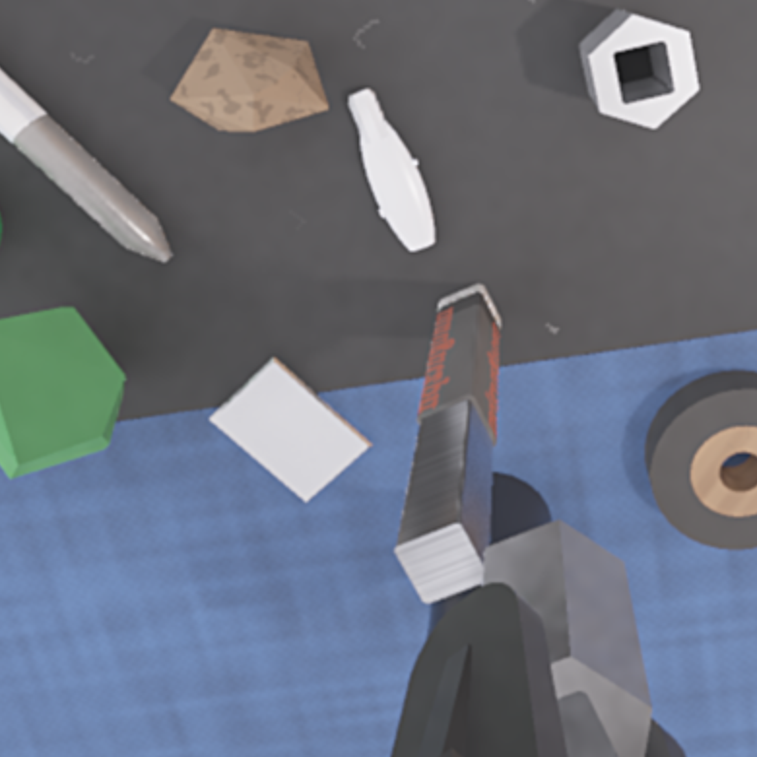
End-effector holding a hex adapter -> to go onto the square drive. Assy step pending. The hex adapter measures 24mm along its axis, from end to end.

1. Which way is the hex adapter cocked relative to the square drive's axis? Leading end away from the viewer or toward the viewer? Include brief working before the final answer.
If it were straight, the hex adapter would be seen about 40° from end-on
It's seen about 37° from end-on
Its tail end leans 40 - 37 = 3° toward the viewer, so its leading end points away from the viewer
Final answer: Away
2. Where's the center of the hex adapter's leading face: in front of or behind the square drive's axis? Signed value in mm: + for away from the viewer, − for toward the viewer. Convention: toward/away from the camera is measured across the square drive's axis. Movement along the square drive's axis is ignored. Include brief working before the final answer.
Leading end at (550, 588), square drive at (441, 563)
Gap along the axis ≈ 0.6 mm
Pushed straight on, it lands at (549, 585)
Its miss has a component of 19.1 px away from the viewer
Scale that way ≈ 6.48 px/mm
Offset = 19.1 / 6.48 = 2.9 mm
Final answer: 2.9
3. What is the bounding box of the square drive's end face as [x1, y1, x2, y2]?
[392, 522, 490, 604]
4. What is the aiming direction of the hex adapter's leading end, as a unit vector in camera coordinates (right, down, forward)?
[0.01, -0.23, 0.97]
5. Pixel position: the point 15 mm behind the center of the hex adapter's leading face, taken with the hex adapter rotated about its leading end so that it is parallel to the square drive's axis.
(556, 681)
